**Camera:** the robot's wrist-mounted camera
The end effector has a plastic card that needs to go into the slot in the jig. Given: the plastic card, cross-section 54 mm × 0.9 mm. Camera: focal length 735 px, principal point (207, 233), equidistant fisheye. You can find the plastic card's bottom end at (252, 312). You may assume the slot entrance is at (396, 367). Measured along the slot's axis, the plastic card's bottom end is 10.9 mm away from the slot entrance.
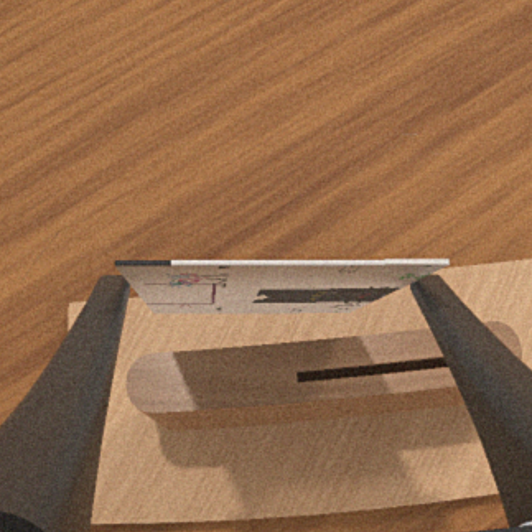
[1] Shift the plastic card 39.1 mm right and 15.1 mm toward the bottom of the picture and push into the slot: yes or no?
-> No. Swing the plastic card's rear end 8° left and 12° toward the top of the picture, pivoting on its bottom. Turn it 3° counterclockwise, as seen from its rear end. Then make that move, and slide it straight in.

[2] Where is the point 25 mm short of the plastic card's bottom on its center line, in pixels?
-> (259, 302)

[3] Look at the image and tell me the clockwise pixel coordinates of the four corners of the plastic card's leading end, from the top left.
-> (159, 310), (345, 309), (345, 312), (158, 313)

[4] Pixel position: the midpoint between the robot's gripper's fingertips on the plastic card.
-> (272, 284)

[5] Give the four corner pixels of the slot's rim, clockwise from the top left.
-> (296, 371), (491, 350), (493, 361), (297, 382)

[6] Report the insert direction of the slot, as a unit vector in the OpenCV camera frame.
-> [0.15, 0.40, 0.91]

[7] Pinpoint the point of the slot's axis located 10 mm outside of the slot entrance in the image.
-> (400, 358)

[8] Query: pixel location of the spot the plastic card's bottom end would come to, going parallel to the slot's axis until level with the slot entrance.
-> (256, 323)
